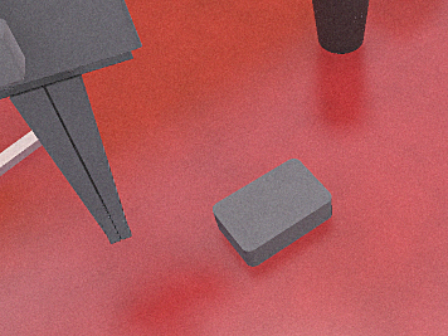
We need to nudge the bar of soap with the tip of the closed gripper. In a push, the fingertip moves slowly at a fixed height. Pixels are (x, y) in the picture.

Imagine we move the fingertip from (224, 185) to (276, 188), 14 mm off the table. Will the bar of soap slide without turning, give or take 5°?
No
